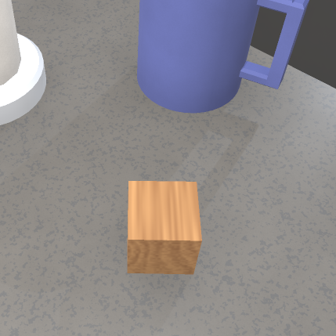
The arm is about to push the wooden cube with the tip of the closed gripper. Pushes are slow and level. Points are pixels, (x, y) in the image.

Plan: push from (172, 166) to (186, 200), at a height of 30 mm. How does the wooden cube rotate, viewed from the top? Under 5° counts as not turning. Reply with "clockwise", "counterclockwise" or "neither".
clockwise
